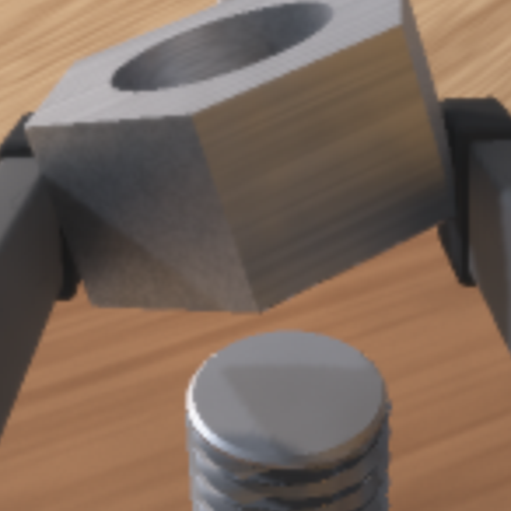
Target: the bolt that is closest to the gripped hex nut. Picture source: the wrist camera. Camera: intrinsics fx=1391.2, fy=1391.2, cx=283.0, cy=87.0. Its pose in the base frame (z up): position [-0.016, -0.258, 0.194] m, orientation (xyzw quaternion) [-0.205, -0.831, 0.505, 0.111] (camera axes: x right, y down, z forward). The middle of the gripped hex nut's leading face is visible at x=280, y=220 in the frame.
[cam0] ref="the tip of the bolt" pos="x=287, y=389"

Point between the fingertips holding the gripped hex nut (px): x=263, y=177
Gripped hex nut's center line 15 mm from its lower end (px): x=237, y=92
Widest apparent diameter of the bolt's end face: 189 px
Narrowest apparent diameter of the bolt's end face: 124 px
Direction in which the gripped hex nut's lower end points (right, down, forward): [0.29, 0.92, 0.27]
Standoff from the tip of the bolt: 22.6 mm
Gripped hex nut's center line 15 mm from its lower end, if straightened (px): x=276, y=97
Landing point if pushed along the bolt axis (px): x=284, y=384
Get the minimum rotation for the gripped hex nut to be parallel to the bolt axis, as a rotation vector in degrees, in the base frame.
[-17, -9, 0]
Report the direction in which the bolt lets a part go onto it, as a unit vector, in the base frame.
[0.00, 0.00, -1.00]
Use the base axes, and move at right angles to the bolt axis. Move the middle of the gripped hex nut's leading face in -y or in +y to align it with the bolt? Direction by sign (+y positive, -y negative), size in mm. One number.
0.9
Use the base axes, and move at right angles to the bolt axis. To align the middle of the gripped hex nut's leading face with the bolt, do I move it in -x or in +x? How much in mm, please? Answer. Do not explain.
0.1 mm +x
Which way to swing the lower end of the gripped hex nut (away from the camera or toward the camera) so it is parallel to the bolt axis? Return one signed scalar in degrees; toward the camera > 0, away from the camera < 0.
-11.5
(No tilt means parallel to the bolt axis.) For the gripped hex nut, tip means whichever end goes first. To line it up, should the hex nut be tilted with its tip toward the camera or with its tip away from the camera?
Tilt it 11.5° with its tip away from the camera.
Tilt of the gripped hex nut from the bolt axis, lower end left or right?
Right
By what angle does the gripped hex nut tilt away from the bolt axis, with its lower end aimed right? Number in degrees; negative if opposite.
15.7
